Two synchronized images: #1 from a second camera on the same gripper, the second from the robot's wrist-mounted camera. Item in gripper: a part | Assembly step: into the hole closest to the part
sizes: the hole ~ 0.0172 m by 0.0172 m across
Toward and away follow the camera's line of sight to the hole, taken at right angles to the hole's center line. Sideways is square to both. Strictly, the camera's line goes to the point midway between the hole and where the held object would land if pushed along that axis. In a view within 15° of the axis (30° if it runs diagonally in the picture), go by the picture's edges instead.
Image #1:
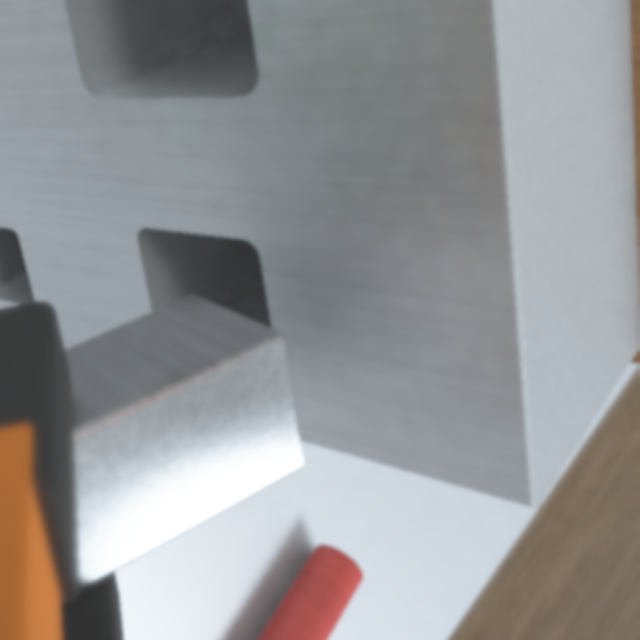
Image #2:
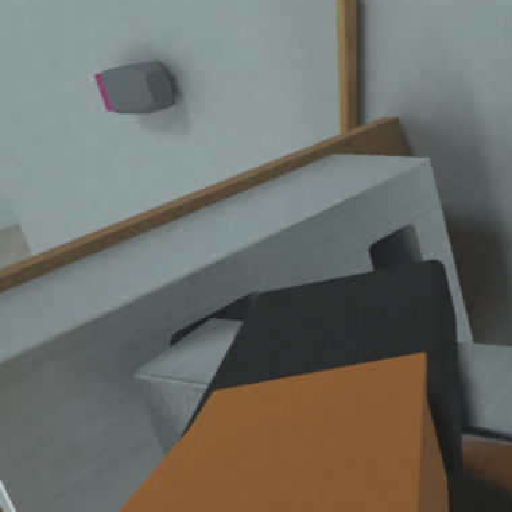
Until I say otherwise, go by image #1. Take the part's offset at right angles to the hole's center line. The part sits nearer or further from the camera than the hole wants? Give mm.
Nearer, 6.1 mm.
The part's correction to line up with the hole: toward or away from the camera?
Away
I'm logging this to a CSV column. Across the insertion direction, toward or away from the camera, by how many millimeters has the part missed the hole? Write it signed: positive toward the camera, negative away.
6.1
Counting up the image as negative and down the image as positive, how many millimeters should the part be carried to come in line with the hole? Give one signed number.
-8.9 mm
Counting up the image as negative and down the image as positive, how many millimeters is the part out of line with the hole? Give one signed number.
+8.9 mm
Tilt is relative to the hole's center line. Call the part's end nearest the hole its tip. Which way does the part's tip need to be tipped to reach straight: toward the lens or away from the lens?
Away from the lens, by 13°.
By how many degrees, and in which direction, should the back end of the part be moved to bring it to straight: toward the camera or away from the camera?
13°, toward the camera
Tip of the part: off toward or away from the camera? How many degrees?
Toward, 13°
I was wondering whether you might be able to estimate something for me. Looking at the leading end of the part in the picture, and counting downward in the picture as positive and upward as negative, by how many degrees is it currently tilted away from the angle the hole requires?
+12°
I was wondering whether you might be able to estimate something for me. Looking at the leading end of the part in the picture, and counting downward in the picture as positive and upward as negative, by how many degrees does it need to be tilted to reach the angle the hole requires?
-12°
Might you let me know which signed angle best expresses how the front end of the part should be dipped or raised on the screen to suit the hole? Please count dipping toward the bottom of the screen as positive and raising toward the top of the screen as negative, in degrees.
-12°
